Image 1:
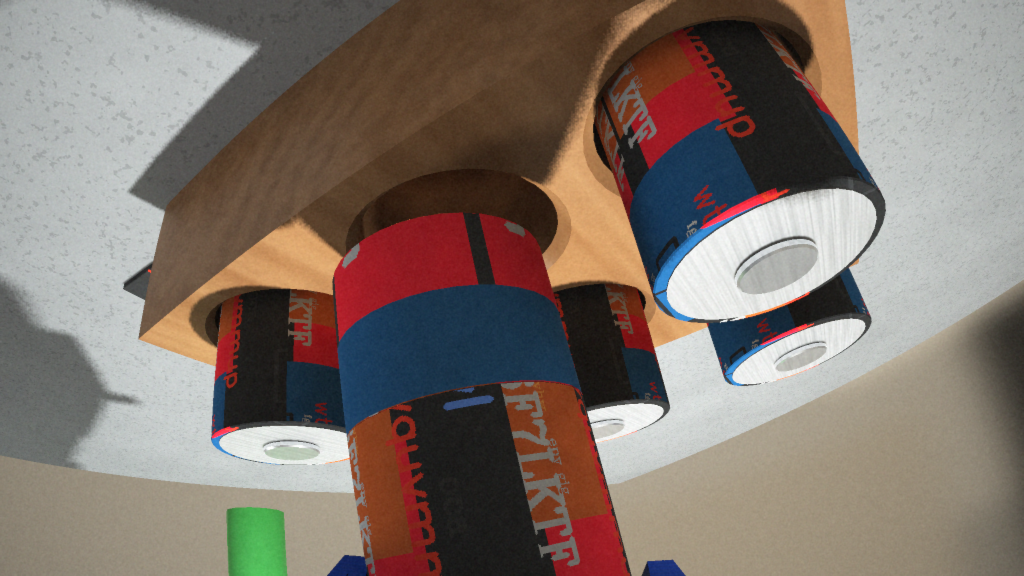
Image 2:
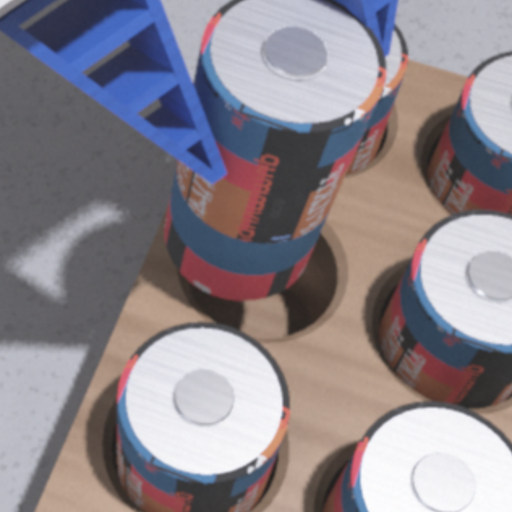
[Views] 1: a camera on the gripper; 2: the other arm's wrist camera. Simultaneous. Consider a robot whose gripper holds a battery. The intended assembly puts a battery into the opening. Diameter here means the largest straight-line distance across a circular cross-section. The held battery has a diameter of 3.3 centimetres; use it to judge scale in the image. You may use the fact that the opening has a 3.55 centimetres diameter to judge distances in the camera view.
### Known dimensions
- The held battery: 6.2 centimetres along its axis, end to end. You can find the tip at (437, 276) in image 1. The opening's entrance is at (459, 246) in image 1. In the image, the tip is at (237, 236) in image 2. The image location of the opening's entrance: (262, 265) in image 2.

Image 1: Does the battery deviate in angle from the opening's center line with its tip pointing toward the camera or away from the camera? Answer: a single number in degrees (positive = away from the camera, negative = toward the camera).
-1

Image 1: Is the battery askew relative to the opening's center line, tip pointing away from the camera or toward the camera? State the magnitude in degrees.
1° toward

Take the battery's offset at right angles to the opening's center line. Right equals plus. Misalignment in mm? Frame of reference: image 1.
-4.1 mm

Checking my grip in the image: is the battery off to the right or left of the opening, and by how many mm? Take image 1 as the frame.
Left, 4.1 mm

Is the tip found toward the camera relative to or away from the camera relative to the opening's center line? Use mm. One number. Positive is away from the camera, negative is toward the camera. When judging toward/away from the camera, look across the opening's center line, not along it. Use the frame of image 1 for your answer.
-5.6

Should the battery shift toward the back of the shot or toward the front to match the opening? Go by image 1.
Toward the back

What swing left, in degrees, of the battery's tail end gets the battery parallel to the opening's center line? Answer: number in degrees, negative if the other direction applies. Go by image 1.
4
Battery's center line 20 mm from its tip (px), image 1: (460, 397)
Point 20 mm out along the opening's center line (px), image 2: (273, 219)
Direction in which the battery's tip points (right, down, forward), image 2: [-0.07, 0.50, 0.86]
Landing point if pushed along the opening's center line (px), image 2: (233, 256)
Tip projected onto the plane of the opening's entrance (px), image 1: (433, 230)

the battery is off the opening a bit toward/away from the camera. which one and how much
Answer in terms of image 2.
away, 0.7 mm

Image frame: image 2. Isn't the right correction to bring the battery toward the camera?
Yes

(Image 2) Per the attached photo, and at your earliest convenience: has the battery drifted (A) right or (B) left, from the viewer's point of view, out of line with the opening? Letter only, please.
B
